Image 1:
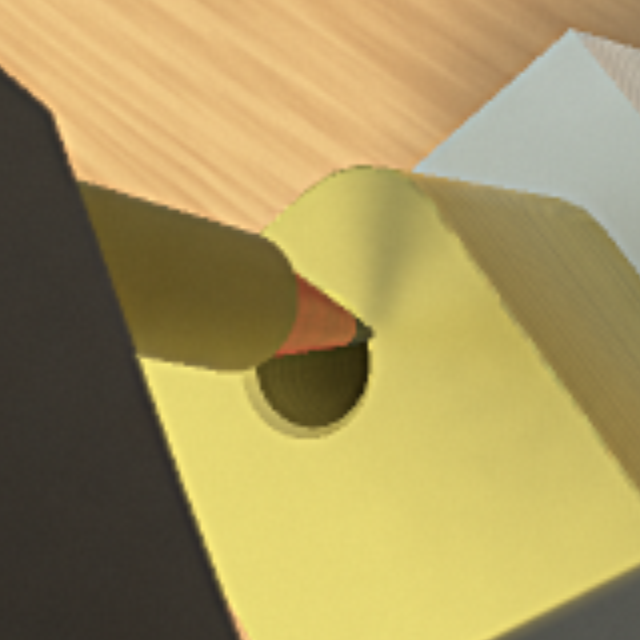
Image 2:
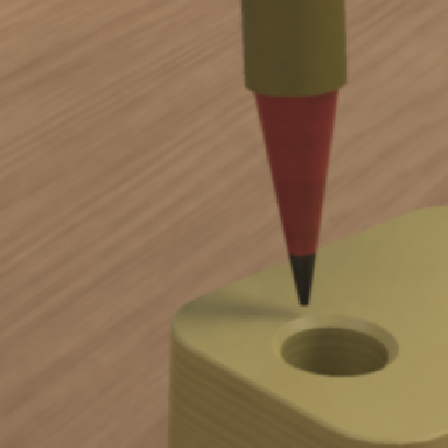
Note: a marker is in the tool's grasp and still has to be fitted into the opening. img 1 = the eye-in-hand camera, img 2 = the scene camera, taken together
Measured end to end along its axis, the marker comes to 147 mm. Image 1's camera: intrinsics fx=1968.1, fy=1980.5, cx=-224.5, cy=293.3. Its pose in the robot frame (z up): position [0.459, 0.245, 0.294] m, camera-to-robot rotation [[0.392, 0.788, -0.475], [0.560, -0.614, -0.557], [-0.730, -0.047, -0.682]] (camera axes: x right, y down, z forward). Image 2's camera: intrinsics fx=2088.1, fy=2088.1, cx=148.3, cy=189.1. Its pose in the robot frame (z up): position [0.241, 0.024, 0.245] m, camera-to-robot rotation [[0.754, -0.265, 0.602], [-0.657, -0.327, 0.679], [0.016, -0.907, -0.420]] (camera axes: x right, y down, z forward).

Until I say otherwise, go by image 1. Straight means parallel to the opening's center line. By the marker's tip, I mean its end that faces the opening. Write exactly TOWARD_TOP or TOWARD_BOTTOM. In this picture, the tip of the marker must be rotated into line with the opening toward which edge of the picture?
TOWARD_TOP
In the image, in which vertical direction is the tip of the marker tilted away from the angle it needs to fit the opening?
Down
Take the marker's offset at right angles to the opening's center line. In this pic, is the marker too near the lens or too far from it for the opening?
Too near
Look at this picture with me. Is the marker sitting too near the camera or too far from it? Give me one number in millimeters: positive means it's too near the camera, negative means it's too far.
+7.3 mm
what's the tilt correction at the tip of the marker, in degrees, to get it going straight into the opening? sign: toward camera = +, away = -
+7°
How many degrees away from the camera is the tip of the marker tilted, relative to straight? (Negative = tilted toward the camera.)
7°
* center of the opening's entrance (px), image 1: [305, 362]
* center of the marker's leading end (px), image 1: [368, 334]
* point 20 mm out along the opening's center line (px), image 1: [180, 356]
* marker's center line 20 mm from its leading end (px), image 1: [270, 310]
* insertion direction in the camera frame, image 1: [0.73, 0.05, 0.68]
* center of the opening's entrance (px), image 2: [335, 344]
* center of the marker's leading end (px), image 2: [304, 304]
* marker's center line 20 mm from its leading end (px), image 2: [298, 140]
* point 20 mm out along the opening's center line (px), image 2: [344, 185]
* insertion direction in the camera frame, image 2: [-0.02, 0.91, 0.42]
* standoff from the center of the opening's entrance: 1.3 mm
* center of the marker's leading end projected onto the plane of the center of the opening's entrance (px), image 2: [303, 314]
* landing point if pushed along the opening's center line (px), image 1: [376, 335]
